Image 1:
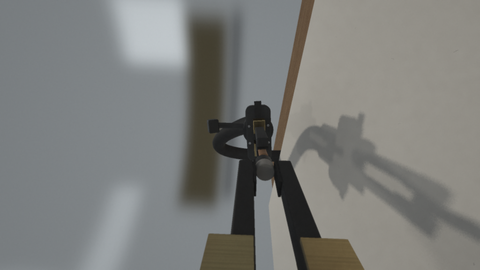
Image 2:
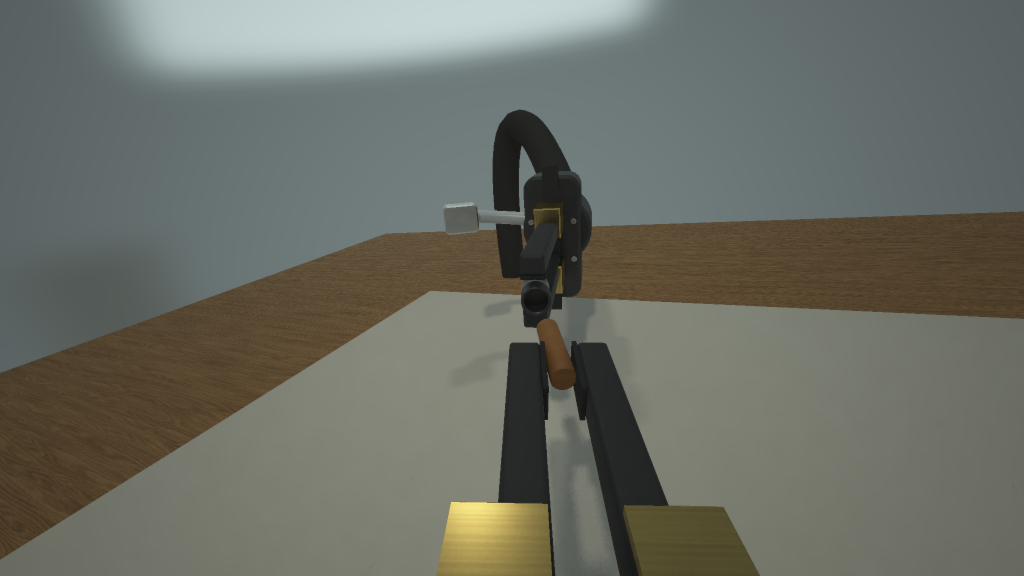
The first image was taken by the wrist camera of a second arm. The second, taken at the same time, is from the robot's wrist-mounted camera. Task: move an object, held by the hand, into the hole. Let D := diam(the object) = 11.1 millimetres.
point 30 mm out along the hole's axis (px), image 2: [537, 325]
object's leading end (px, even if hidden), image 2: [547, 327]
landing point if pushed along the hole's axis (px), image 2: [544, 305]
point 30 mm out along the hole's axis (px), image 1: [261, 153]
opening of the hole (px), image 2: [536, 301]
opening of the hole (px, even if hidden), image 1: [263, 162]
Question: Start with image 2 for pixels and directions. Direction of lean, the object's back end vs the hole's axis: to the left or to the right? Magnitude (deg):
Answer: 6 degrees right
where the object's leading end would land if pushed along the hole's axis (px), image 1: [266, 167]
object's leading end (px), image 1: [264, 158]
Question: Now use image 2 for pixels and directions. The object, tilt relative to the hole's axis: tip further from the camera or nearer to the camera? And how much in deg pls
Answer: 1 degree nearer
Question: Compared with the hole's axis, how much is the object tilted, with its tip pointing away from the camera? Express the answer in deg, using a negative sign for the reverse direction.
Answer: -1
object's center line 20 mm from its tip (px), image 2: [553, 347]
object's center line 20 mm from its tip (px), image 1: [263, 154]
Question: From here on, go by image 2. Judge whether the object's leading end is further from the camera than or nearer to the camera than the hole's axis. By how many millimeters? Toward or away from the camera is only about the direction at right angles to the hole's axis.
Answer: 3 mm further
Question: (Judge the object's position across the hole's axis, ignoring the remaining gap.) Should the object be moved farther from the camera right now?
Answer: No
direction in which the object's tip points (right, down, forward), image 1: [-0.06, 0.12, -0.99]
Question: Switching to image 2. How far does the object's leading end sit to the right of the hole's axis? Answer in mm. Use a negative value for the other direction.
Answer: 5
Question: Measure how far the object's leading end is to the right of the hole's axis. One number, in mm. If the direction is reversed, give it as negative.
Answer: 5
